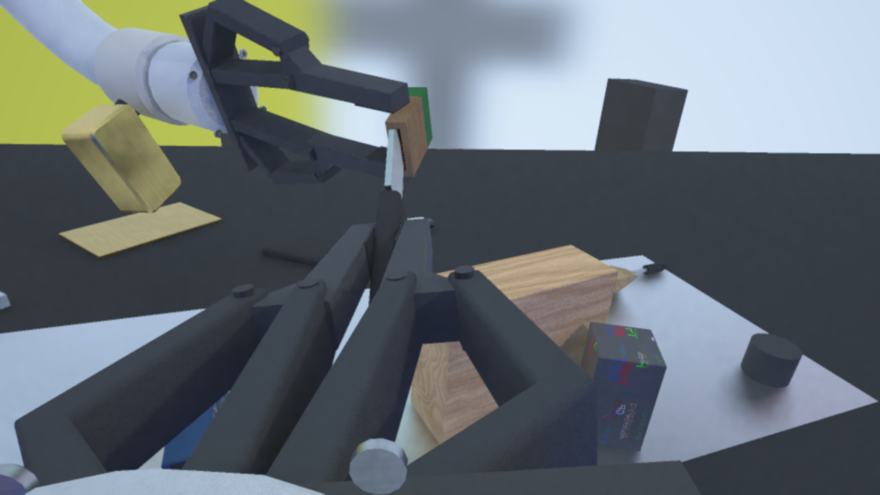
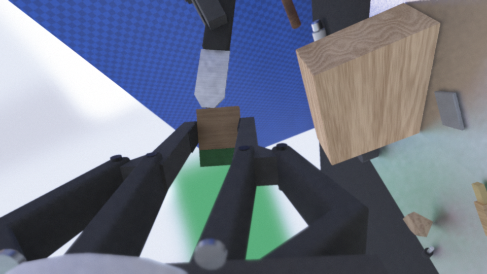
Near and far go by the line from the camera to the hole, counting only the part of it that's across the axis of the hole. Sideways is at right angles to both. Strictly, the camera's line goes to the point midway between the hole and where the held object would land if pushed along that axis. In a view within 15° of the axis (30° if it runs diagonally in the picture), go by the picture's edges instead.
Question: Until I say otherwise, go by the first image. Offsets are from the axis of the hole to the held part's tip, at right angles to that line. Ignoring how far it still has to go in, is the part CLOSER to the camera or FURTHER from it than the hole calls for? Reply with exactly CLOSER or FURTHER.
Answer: CLOSER
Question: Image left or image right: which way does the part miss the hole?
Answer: Image left
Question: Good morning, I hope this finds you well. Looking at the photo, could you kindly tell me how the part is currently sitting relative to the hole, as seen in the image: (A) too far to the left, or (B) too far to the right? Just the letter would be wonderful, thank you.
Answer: A
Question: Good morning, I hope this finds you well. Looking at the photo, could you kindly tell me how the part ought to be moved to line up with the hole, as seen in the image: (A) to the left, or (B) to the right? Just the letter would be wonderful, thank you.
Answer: B
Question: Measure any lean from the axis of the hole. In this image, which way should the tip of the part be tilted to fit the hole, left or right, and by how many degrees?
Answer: Right, 16 degrees
